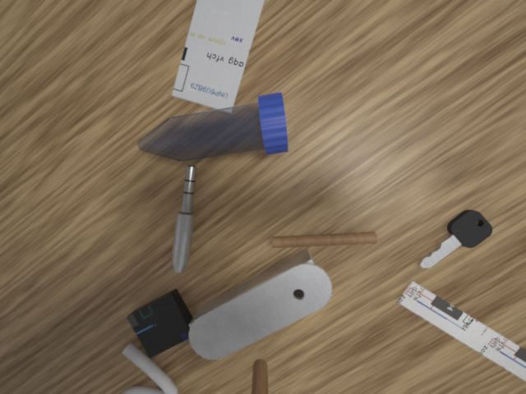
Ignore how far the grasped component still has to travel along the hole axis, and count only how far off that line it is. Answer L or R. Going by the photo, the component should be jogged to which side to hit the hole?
R
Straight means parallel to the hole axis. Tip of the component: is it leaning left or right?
Left.
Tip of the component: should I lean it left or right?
Right.
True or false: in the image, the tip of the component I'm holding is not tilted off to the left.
False
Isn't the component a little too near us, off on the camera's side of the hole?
No
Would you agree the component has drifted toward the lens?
No
